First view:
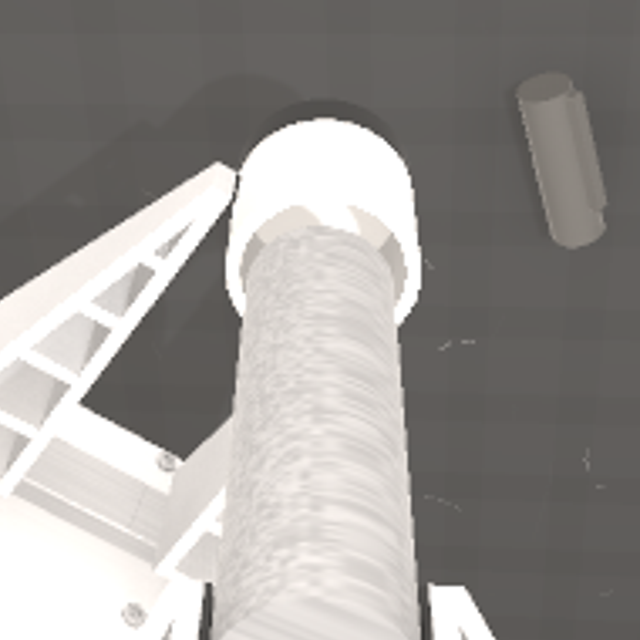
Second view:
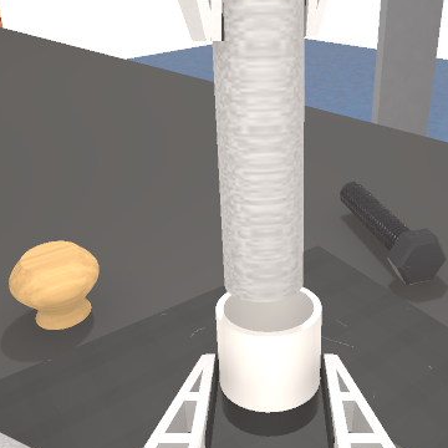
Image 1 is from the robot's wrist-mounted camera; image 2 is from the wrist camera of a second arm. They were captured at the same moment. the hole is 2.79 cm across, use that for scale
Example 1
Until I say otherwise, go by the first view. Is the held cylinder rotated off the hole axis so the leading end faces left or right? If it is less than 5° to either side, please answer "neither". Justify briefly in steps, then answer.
Leading end at (319, 290)
50 mm back along its center line: (317, 493)
If it were straight, that would be at (318, 493)
The difference has a component of 0.8 px left
At about 7.72 px/mm, that's 0.8 / 7.72 = 0.1 mm
Its tail end leans asin(0.1 / 50) = 0° that way
So: neither
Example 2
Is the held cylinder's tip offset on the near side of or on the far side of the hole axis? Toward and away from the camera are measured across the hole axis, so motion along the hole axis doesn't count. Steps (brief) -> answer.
The first view: leading end at (319, 290), hole at (323, 274)
The second view: leading end at (263, 282), hole at (268, 306)
Let g be the gap along the axis, d the offset away from the first view's camera, and s the offset to the right in the first view
s ≈ -0.5 mm
In the first view it looks 2.6 mm out along the axis: 0.52 g + 0.86 d = 2.6
In the second view it looks 7.1 mm out along the axis: 0.86 g - 0.43 d + 0.29 s = 7.1
Solving: g = 7.6 mm, d = -1.6 mm
So: Near side
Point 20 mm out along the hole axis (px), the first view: (323, 341)
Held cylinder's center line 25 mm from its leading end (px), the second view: (262, 205)
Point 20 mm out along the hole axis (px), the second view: (267, 246)
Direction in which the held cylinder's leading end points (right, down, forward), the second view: [0.02, 0.94, 0.33]
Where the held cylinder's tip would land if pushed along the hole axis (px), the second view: (264, 304)
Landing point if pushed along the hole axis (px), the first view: (320, 265)
